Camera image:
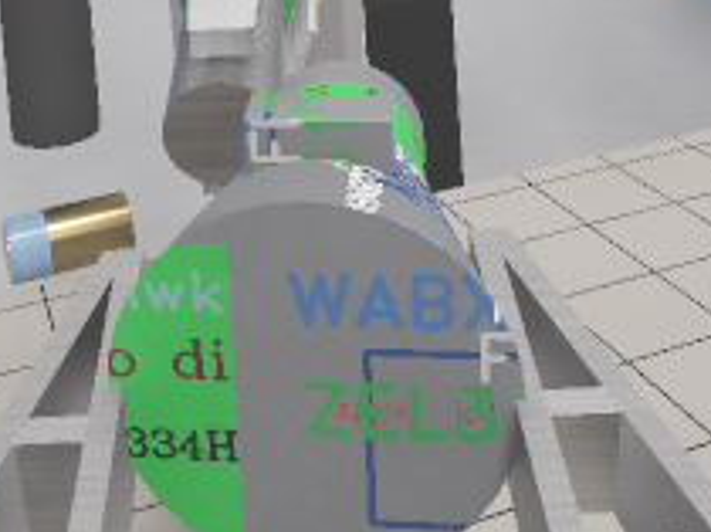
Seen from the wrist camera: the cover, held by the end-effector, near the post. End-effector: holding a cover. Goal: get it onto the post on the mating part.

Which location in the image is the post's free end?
[222, 134]
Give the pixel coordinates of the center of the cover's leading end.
[342, 135]
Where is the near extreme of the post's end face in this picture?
[222, 82]
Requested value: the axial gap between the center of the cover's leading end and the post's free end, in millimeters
3.2 mm
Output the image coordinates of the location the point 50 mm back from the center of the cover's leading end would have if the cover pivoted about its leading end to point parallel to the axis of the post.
[363, 459]
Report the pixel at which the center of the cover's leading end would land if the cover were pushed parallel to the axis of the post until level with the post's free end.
[341, 121]
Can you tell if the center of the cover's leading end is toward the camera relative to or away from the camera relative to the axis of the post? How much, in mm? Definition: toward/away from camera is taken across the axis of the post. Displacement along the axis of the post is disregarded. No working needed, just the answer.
toward, 2.6 mm
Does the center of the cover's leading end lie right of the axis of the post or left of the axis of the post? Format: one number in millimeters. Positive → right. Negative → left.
+16.3
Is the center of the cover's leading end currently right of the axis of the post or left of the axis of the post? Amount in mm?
right, 16.3 mm
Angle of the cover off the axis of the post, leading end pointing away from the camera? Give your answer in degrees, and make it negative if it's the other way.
+8
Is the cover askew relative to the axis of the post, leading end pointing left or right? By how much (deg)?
right, 6°
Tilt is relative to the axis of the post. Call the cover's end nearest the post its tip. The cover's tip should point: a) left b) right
a
